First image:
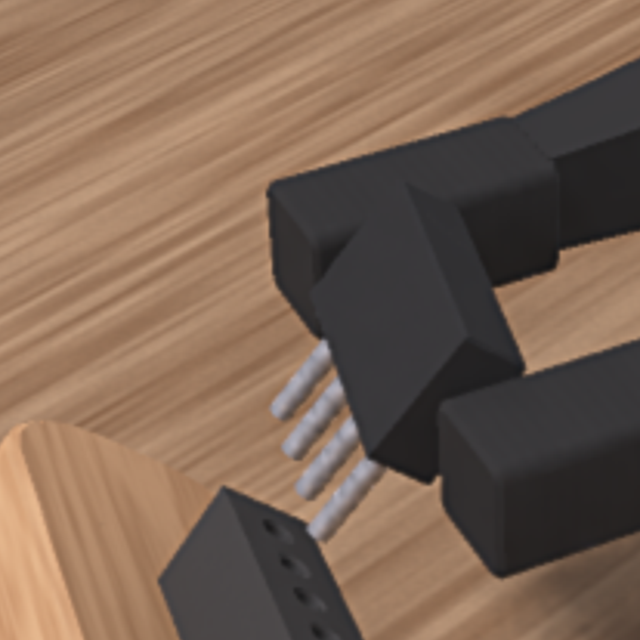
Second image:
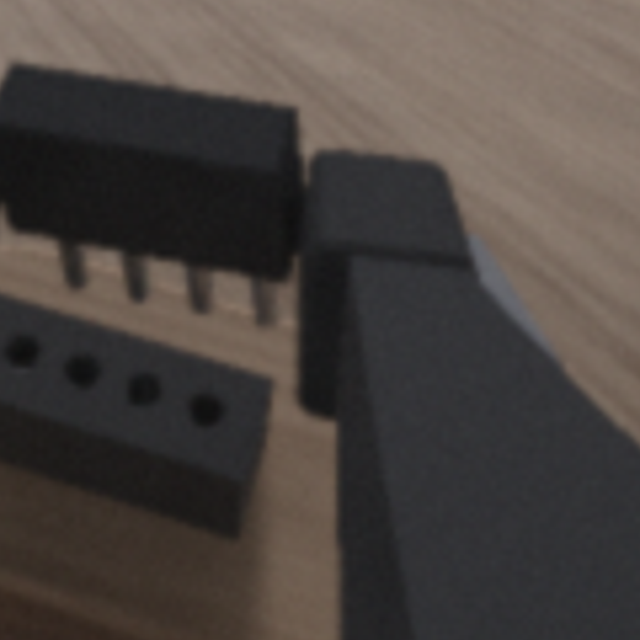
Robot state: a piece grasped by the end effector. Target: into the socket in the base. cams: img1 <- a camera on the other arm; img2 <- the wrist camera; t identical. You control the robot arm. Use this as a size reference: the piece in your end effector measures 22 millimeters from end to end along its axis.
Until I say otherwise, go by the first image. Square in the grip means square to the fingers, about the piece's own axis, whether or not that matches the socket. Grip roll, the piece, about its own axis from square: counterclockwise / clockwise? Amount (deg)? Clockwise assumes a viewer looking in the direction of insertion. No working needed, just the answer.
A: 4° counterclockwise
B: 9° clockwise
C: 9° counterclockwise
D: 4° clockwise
B
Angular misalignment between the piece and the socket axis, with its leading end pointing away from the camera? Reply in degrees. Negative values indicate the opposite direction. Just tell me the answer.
7
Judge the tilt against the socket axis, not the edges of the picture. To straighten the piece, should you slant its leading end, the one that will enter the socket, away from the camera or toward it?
toward
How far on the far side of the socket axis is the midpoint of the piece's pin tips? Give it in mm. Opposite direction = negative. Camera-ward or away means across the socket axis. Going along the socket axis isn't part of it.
0.6
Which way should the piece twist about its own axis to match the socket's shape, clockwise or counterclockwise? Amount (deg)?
2° clockwise
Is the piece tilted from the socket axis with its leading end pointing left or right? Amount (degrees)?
4° left
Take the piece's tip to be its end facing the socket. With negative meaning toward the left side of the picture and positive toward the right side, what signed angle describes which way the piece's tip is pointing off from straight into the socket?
-4°
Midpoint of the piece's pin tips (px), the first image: (298, 472)
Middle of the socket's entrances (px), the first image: (301, 582)
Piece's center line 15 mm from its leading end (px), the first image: (409, 335)
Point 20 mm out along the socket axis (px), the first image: (442, 384)
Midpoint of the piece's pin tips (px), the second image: (170, 298)
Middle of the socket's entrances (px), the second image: (113, 381)
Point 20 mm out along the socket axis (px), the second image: (114, 238)
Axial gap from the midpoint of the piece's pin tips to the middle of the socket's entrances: 7.2 mm
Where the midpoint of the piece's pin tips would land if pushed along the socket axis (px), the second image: (168, 346)
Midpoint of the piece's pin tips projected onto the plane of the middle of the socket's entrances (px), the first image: (249, 542)
